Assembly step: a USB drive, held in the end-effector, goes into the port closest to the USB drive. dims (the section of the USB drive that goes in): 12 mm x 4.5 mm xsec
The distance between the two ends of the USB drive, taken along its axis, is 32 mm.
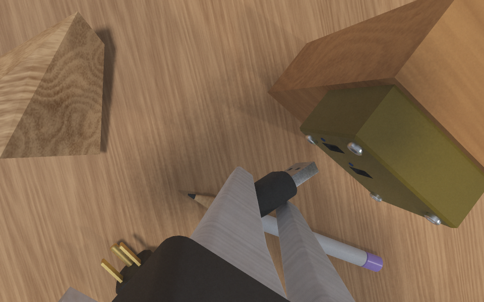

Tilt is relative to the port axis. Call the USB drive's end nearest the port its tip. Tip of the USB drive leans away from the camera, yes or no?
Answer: Yes
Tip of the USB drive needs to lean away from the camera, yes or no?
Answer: No
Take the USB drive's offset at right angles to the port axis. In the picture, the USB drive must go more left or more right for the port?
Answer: More right
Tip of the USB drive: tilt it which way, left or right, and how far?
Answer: 15.3° to the left
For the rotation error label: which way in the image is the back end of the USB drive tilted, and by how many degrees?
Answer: Left, 15.3°
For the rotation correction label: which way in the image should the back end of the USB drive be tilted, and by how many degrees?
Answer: Right, 15.3°
